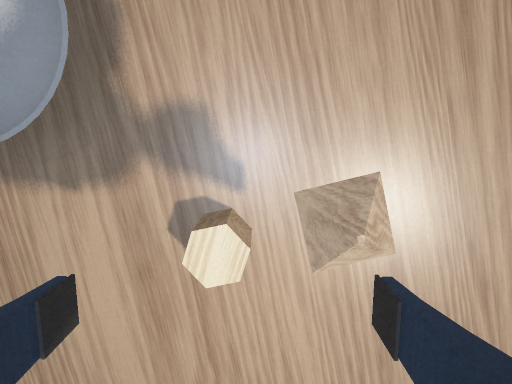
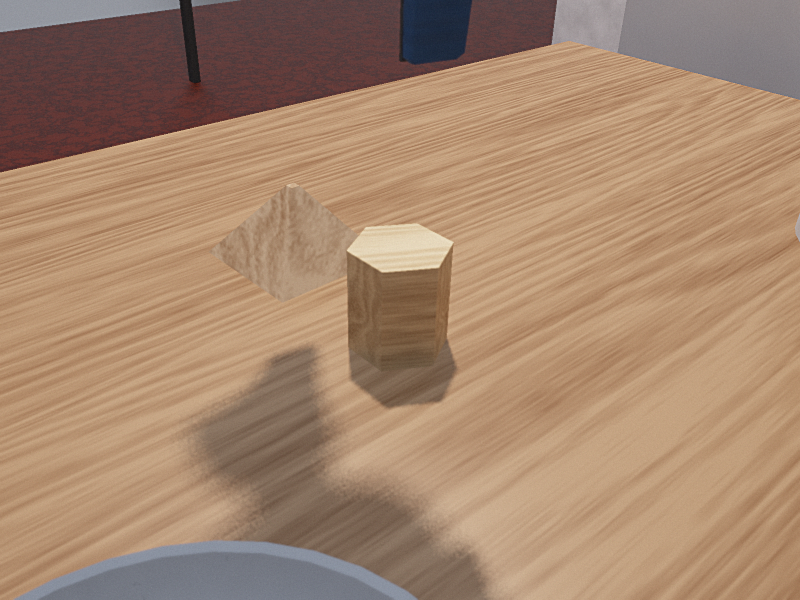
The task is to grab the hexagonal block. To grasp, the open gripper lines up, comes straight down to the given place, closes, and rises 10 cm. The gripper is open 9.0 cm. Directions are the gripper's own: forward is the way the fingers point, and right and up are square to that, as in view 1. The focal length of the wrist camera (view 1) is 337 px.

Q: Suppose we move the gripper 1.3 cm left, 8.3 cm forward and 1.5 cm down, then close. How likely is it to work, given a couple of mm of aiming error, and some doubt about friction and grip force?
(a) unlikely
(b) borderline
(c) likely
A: c

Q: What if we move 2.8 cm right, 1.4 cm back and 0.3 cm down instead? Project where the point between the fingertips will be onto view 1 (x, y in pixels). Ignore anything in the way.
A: (326, 336)

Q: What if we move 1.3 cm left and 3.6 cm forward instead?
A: (202, 257)

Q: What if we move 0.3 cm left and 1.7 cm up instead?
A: (214, 244)

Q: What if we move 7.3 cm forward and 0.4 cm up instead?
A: (238, 224)

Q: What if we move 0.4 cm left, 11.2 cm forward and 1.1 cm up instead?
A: (235, 197)

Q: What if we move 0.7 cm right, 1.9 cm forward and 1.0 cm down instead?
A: (250, 300)

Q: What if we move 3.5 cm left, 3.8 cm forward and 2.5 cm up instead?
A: (145, 195)
